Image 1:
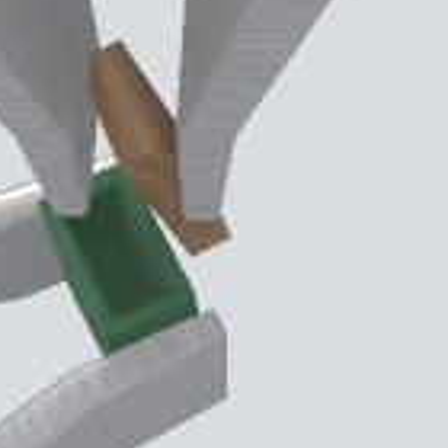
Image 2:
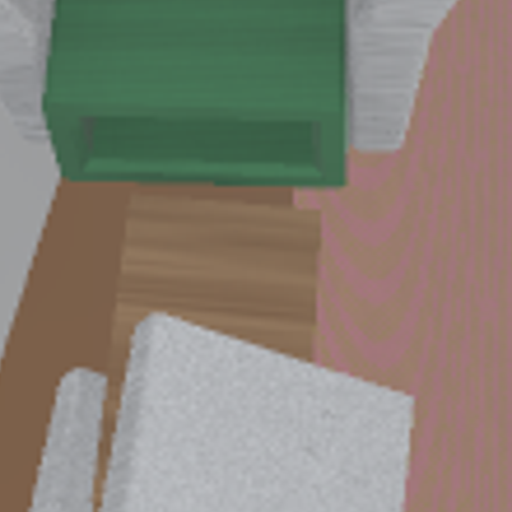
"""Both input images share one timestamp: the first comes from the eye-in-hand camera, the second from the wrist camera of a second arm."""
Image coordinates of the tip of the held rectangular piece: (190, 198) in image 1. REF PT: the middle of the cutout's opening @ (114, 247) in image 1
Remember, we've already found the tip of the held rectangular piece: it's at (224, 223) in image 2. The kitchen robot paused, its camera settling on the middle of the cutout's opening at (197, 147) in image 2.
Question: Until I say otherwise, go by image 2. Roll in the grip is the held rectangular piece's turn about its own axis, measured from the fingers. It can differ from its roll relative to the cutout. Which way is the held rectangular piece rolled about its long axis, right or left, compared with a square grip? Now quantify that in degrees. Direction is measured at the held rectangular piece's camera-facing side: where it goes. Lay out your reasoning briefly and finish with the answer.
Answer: Across its tip, its midline runs from (130, 215) to (319, 232)
Square in the fingers, that would run from (139, 191) to (308, 255)
So it's rolled about 24° left
Final answer: 24 deg left
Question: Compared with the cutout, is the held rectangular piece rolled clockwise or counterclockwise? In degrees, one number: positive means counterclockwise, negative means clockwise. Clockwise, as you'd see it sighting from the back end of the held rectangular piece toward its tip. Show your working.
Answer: Across its tip, its midline runs from (130, 215) to (319, 232)
Matched to the cutout, that would run from (130, 220) to (319, 226)
So it's rolled about 5° clockwise
Final answer: -5
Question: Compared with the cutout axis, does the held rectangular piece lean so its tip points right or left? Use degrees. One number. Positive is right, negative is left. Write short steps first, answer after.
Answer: Tip at (224, 223)
10 mm back along its center line: (215, 326)
If it were straight, that would be at (217, 340)
The difference has a component of 3.2 px left
At about 12.99 px/mm, that's 3.2 / 12.99 = 0.2 mm
Its back end leans asin(0.2 / 10) = 1° that way, so its tip points right
Final answer: +1
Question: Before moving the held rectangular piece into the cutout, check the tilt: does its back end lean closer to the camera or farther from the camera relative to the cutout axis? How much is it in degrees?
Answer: 13 deg closer
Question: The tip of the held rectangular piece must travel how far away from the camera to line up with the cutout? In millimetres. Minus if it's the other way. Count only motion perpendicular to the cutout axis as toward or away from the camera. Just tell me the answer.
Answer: -11.2
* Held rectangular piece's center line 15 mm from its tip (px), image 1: (154, 149)
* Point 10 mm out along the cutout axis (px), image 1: (104, 208)
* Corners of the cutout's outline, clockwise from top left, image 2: (77, 120), (310, 126), (313, 173), (90, 166)
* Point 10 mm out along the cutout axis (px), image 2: (188, 269)
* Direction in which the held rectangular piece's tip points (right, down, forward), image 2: [0.01, -0.76, 0.65]
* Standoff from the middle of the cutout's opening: 0.9 mm
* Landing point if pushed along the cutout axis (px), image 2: (225, 213)
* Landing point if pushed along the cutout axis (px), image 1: (191, 202)
